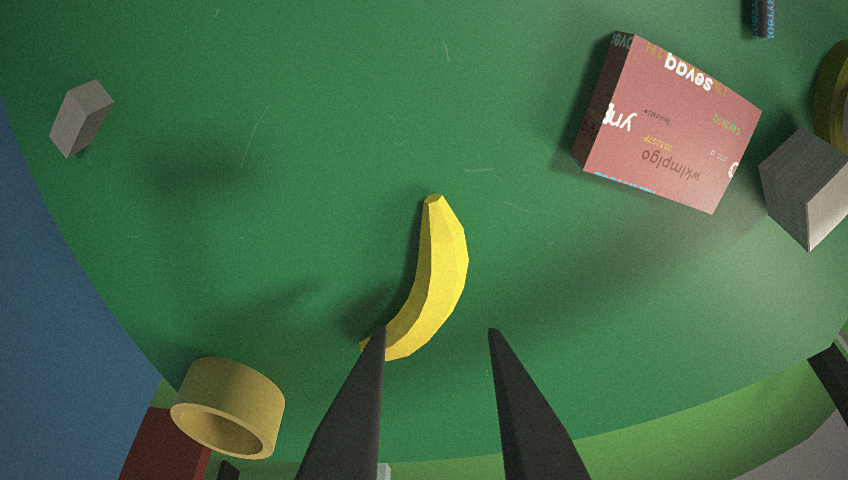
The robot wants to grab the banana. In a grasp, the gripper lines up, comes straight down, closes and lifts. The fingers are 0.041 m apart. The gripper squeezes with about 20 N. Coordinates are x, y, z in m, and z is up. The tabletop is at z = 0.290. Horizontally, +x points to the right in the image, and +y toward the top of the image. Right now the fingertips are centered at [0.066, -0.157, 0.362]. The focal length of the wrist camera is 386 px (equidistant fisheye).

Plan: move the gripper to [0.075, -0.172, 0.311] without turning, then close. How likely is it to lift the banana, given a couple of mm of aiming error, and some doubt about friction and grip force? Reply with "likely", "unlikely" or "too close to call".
too close to call

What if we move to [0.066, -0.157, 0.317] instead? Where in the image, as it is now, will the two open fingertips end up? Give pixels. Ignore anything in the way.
[392, 263] and [476, 265]

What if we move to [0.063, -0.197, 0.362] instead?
[384, 385] and [470, 386]

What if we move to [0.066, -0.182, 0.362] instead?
[390, 368] and [481, 368]
